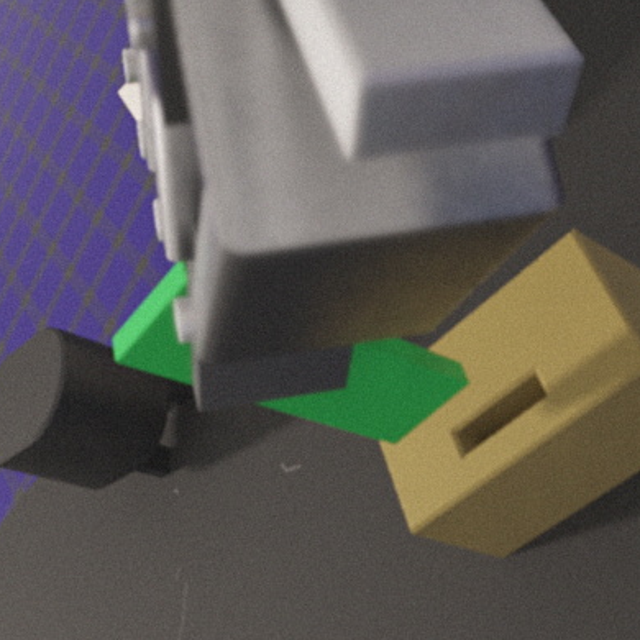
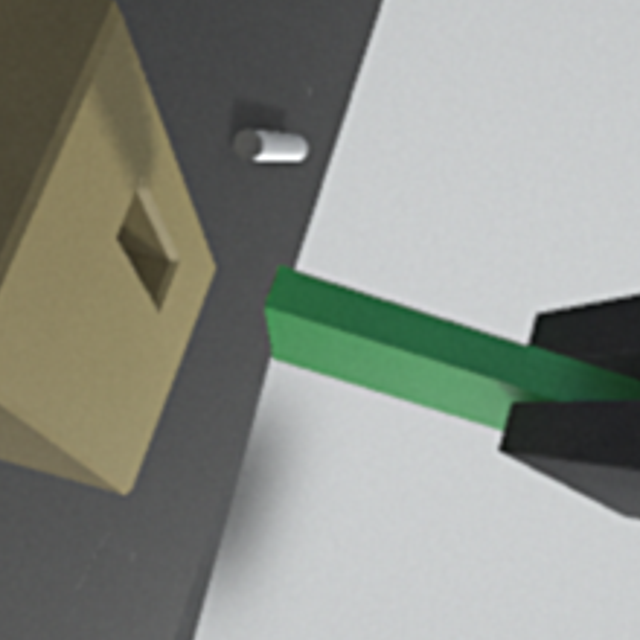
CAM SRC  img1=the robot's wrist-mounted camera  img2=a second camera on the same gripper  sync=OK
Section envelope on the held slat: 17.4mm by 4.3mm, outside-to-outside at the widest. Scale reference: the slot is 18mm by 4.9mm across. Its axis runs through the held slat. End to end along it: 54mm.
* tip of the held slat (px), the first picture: (428, 404)
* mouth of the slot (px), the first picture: (497, 413)
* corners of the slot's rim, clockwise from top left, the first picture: (453, 431), (534, 370), (545, 394), (463, 455)
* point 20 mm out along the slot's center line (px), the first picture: (417, 381)
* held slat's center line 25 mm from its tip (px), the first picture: (312, 365)
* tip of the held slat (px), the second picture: (275, 315)
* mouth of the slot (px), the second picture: (151, 250)
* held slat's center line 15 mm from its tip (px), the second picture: (420, 361)
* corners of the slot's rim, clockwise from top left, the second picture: (140, 185), (176, 263), (160, 306), (120, 234)
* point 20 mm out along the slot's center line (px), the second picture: (357, 313)
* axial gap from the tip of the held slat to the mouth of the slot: 12.0 mm
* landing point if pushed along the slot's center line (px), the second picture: (155, 279)
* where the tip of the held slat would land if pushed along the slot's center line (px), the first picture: (475, 422)
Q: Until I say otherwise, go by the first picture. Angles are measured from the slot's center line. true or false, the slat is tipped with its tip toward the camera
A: true
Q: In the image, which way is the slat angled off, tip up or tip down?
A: Tip up
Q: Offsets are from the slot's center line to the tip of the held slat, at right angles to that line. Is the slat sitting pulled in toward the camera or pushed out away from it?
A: Pushed out away from the camera, 3.7 mm.
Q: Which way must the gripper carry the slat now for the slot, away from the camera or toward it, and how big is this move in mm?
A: Toward the camera, 3.7 mm.
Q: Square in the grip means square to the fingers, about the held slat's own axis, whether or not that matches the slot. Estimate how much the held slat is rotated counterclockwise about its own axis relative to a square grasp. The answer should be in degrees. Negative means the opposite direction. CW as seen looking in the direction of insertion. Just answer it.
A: 0
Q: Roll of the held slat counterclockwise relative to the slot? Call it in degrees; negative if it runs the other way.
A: 0
